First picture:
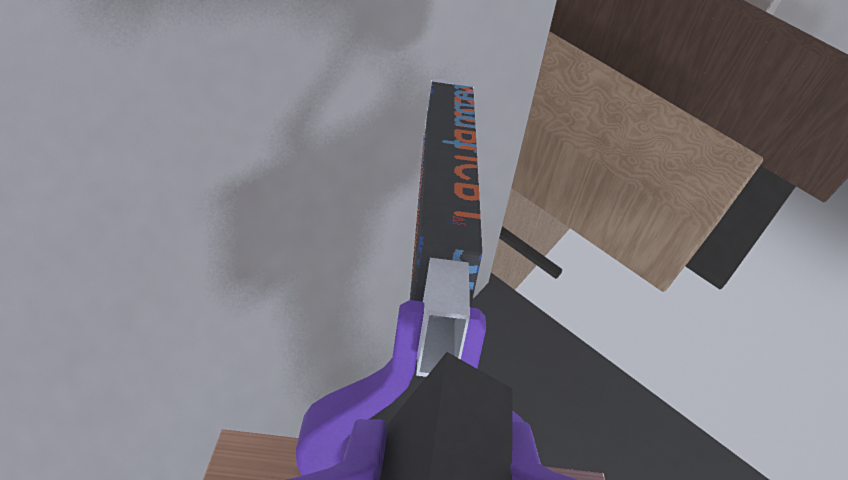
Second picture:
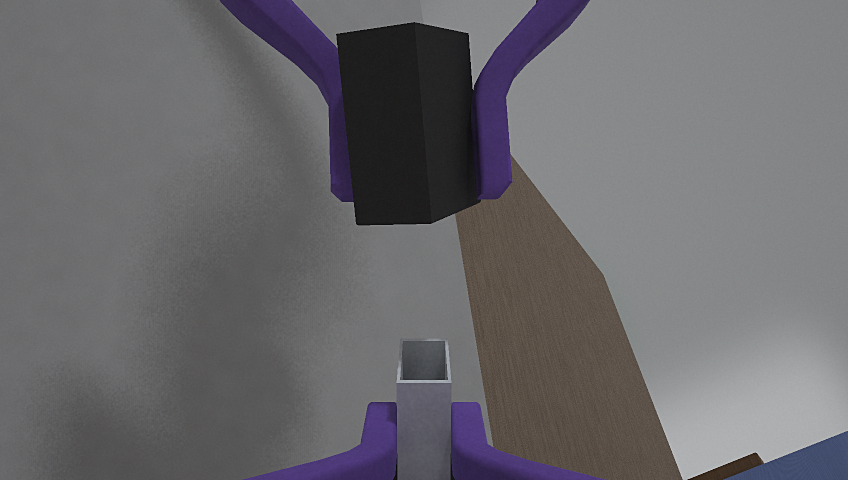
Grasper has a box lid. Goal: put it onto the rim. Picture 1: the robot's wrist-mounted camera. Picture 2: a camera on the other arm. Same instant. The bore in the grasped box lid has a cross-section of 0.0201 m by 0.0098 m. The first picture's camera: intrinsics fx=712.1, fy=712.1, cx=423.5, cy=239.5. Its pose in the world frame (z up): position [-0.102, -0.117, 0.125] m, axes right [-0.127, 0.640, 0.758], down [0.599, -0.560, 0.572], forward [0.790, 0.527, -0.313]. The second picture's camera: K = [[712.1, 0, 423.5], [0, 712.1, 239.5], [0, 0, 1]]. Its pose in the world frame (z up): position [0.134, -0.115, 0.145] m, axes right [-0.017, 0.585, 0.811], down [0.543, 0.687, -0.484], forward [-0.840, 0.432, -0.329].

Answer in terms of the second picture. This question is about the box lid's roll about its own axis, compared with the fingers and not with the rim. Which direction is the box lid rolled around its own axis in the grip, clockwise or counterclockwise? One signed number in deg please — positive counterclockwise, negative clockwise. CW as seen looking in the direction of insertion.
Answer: -31.5

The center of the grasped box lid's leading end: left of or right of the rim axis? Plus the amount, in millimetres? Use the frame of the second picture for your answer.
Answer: left, 0.3 mm

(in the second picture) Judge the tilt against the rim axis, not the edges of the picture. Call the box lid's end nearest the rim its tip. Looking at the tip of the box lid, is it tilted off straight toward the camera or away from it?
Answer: Toward

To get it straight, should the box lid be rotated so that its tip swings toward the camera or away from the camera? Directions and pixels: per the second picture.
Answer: Away from the camera

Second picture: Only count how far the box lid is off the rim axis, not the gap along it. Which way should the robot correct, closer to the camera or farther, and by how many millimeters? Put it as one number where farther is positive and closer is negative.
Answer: -7.1 mm

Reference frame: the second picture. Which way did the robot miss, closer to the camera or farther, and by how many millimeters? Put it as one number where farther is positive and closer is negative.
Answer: +7.1 mm

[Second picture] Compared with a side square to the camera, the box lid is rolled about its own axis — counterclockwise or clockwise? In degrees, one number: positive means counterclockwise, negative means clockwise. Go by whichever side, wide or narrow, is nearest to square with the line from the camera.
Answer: -24.5

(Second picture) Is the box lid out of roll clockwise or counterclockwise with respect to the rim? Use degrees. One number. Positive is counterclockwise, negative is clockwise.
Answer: -23.5

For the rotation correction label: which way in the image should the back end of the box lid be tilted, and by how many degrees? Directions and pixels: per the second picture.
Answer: Right, 5.0°

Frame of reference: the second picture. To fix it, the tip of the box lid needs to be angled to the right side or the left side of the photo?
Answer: It needs to be angled to the left side.

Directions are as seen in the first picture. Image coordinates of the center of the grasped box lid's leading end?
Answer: [444, 410]

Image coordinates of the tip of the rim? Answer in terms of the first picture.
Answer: [442, 346]

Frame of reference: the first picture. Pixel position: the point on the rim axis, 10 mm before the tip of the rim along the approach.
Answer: [441, 378]

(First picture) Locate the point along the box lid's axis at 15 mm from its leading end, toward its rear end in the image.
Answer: [436, 471]

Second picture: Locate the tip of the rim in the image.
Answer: [424, 359]

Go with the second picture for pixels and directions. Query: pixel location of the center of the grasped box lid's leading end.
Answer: [422, 213]

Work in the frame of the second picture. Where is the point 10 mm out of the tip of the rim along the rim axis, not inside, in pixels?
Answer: [424, 307]

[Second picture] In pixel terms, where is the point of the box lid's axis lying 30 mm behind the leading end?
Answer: [407, 44]

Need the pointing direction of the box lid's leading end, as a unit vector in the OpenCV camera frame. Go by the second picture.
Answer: [0.09, 0.98, 0.17]

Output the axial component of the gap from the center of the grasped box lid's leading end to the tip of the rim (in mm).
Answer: 25.5 mm

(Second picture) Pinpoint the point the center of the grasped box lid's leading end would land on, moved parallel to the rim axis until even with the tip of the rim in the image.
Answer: [422, 344]

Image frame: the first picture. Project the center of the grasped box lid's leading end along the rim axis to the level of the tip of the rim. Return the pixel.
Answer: [445, 322]

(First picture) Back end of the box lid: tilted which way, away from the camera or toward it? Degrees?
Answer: Toward the camera, 5.2°

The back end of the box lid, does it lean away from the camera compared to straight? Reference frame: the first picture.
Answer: No
